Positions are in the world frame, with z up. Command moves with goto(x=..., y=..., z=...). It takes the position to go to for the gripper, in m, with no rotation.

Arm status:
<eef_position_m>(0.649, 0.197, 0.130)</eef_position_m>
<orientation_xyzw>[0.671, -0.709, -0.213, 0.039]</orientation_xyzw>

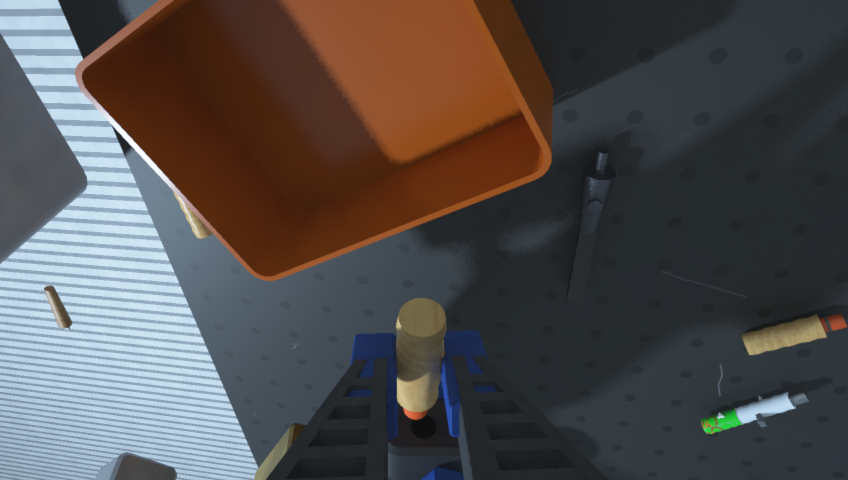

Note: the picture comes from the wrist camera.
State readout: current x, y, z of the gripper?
(0.649, 0.197, 0.130)
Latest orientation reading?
[0.671, -0.709, -0.213, 0.039]
